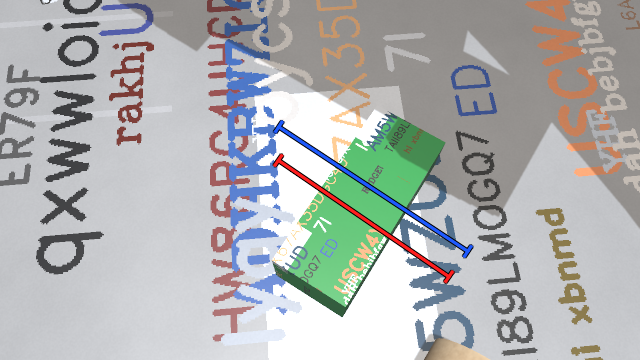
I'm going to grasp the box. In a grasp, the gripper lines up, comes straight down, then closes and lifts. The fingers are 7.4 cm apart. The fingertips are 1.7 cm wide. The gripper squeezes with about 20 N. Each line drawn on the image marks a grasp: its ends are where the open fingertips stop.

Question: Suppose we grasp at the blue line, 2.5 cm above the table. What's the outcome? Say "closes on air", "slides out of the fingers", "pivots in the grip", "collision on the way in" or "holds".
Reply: closes on air

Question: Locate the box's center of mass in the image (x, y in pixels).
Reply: (360, 209)
